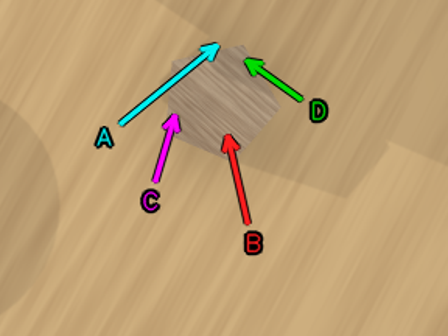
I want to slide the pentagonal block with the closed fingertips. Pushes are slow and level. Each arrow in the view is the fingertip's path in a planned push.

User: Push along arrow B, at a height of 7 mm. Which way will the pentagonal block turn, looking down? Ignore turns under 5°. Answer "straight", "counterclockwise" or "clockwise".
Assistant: straight
